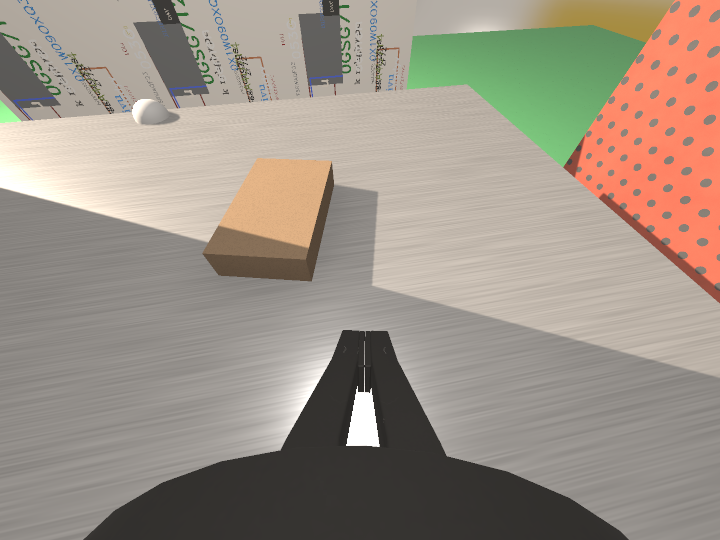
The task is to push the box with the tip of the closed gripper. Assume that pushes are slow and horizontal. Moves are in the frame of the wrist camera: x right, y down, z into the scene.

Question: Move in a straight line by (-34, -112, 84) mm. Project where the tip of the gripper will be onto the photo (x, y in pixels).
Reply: (320, 172)

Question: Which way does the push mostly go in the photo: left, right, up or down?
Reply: up

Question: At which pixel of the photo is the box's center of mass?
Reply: (281, 212)

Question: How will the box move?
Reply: It slides, and turns counterclockwise by about 10° (seen from above).
